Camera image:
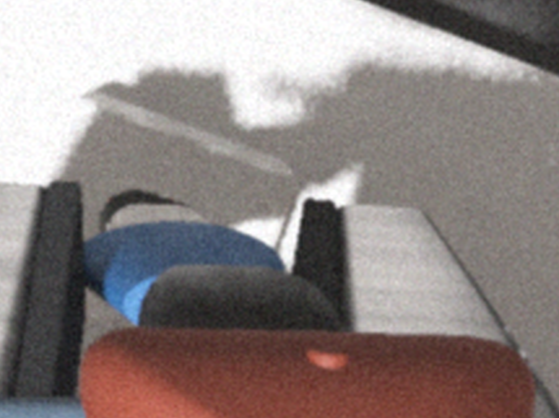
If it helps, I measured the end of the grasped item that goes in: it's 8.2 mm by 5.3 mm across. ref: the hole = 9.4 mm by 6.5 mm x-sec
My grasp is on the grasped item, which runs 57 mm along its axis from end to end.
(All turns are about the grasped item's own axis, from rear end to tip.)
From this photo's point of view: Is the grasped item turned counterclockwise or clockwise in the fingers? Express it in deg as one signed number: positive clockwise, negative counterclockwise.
-0.1
